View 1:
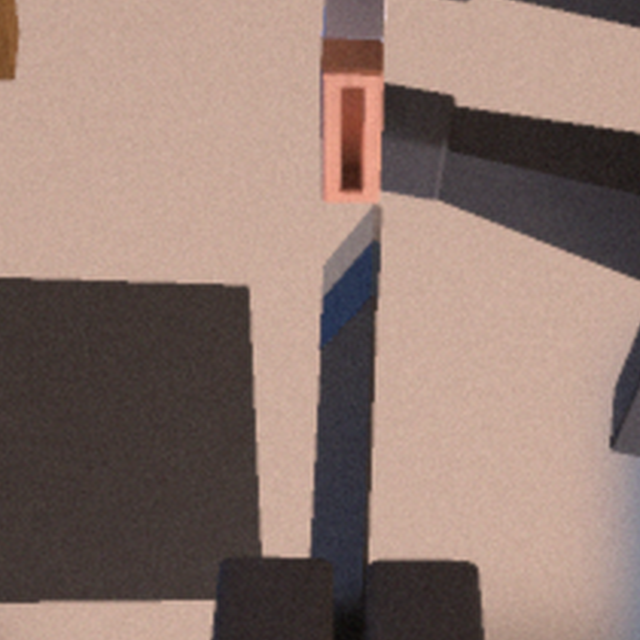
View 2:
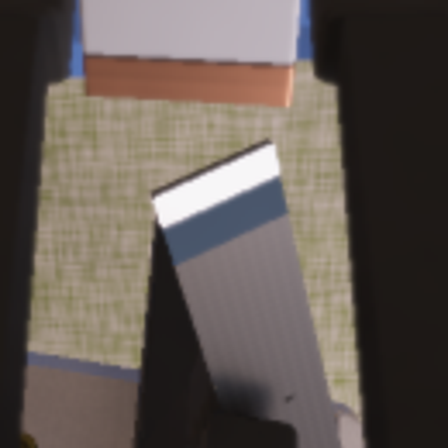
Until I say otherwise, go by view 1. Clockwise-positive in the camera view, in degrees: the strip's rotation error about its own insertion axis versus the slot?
25°
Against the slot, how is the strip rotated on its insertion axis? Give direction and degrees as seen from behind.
Clockwise 25°
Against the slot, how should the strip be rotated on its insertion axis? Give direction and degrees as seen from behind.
Anticlockwise 25°
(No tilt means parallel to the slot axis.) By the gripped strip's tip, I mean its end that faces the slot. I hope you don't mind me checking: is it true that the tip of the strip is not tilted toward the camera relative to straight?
No
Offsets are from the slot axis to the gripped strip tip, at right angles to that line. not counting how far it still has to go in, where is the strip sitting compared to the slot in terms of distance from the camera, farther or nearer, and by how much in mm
farther, 2.0 mm
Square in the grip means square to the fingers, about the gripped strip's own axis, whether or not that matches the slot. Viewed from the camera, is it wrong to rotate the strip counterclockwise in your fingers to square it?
No
